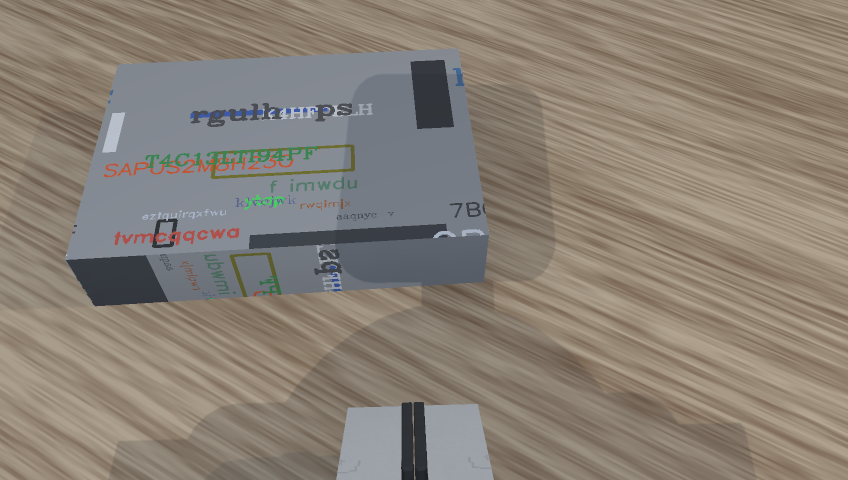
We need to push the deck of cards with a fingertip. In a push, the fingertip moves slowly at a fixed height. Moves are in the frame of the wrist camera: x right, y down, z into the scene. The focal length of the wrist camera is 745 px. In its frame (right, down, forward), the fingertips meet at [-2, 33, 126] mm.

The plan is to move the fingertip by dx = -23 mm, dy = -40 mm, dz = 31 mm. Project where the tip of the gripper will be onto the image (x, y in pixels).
[306, 206]

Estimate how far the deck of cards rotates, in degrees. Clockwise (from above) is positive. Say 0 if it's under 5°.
0
